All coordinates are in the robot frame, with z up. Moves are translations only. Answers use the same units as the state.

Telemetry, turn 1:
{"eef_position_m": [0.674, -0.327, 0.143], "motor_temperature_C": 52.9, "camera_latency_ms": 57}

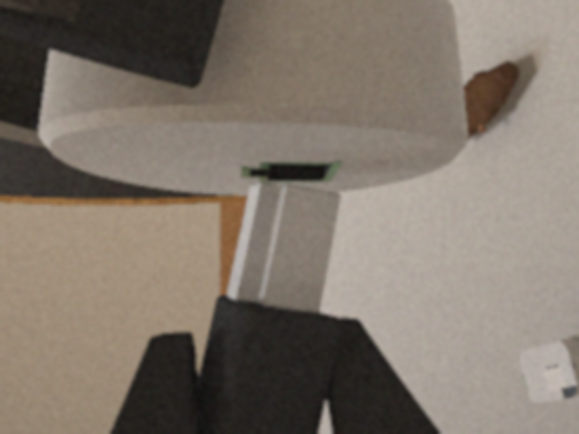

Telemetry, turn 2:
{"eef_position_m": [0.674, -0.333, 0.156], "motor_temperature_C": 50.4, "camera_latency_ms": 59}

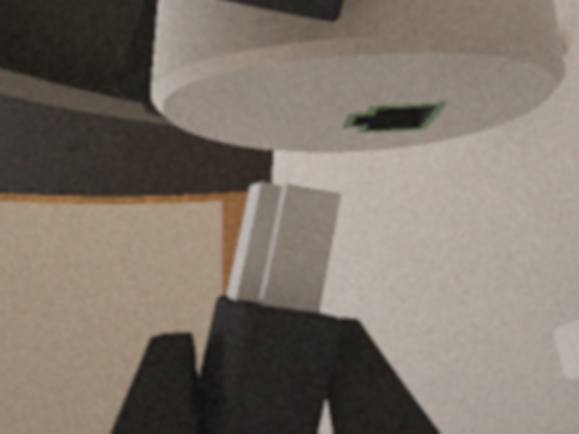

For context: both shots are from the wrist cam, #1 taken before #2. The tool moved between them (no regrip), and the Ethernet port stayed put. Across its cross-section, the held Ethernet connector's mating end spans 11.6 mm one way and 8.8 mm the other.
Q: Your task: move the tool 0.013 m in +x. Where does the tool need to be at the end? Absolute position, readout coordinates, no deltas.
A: [0.687, -0.333, 0.156]

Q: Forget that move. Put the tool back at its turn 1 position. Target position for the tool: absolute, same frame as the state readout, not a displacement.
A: [0.674, -0.327, 0.143]
